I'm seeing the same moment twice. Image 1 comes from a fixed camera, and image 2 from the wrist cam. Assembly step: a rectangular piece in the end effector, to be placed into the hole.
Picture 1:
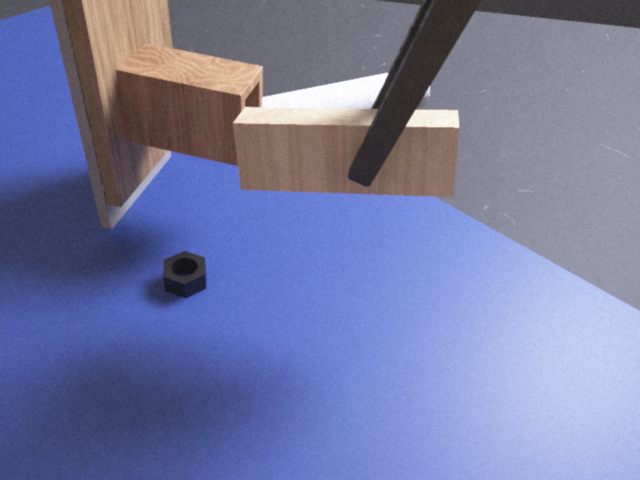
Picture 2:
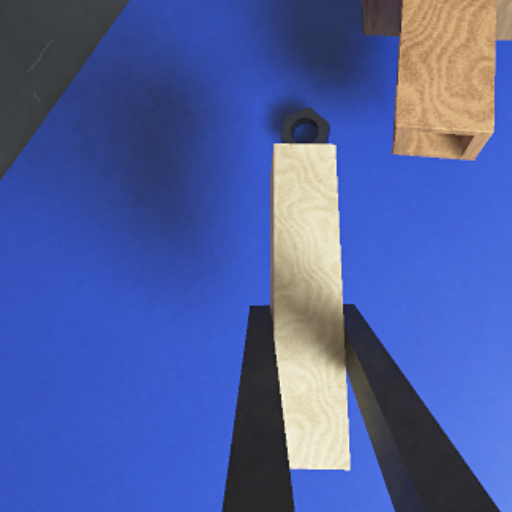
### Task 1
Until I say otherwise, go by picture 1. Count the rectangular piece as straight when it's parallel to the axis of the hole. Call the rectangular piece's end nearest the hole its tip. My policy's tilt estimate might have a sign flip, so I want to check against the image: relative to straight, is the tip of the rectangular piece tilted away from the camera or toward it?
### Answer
The tip is tilted toward the camera.
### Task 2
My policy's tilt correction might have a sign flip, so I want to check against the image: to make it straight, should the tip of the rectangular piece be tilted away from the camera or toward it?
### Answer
The tip should be tilted away from the camera.
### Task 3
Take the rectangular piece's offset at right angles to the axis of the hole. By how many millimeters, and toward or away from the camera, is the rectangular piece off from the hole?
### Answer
41.6 mm toward the camera.
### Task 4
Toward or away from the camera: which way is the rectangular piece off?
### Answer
Toward the camera
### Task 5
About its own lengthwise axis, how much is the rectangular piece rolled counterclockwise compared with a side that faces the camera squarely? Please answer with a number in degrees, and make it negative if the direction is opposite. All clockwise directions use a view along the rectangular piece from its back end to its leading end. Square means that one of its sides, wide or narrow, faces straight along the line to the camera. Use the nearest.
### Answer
23
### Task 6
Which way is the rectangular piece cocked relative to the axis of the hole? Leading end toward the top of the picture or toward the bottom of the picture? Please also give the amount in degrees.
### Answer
Down, 10°
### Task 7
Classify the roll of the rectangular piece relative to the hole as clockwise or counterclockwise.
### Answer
Clockwise
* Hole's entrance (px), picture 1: (252, 117)
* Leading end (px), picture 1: (242, 148)
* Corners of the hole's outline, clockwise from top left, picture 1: (259, 80), (259, 133), (246, 153), (244, 99)
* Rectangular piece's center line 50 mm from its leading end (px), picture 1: (368, 151)
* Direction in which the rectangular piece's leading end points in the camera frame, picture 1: [-0.99, -0.05, 0.15]
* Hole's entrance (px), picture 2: (437, 144)
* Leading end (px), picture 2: (300, 160)
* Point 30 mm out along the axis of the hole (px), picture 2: (433, 238)
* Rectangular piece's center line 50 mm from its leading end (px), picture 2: (304, 327)
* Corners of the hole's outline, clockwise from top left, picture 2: (410, 131), (474, 135), (461, 156), (405, 152)
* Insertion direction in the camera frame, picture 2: [0.13, -0.95, 0.28]
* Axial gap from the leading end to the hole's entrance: 11.6 mm
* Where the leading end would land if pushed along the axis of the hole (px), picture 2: (304, 125)
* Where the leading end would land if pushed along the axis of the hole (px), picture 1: (215, 142)
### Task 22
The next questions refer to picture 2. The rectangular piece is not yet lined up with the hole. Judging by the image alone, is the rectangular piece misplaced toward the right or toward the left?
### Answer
Toward the left
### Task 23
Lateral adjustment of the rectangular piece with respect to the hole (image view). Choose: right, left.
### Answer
Right
